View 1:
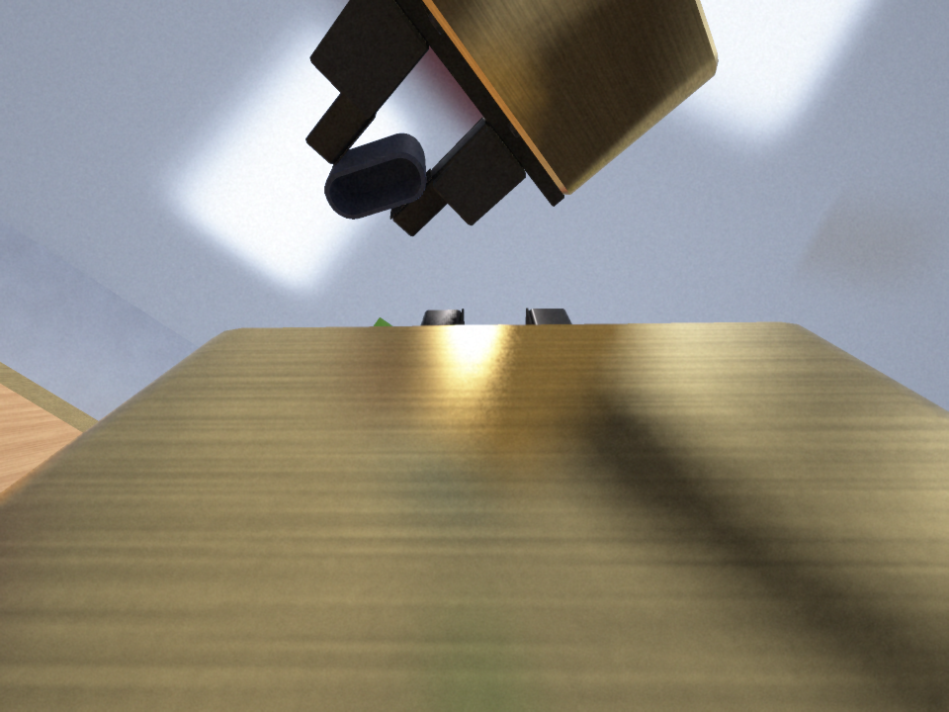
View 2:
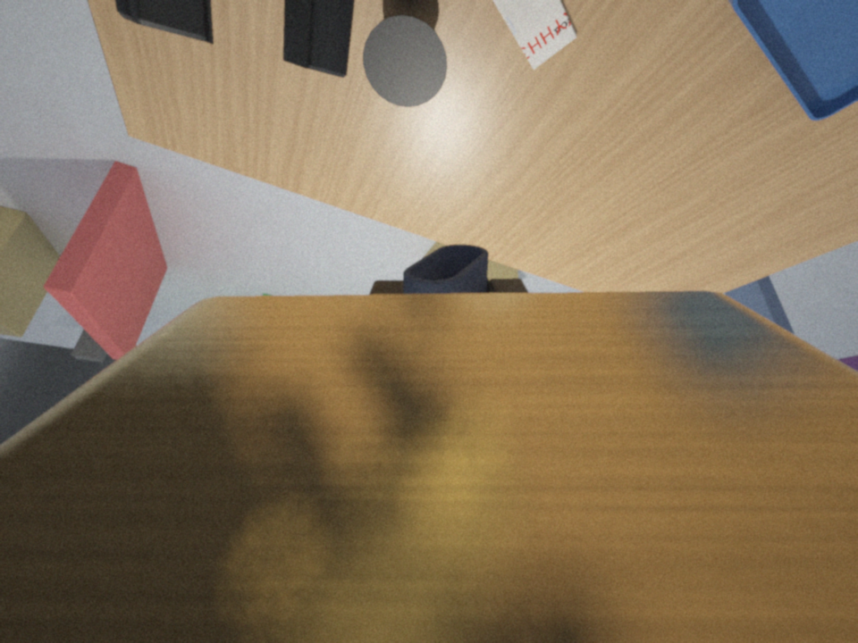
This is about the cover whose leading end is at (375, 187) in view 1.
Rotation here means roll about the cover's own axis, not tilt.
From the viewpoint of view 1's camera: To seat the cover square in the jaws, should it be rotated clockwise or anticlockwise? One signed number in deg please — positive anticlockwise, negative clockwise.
27

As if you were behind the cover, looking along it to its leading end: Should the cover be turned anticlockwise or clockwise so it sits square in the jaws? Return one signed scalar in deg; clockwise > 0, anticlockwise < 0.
27
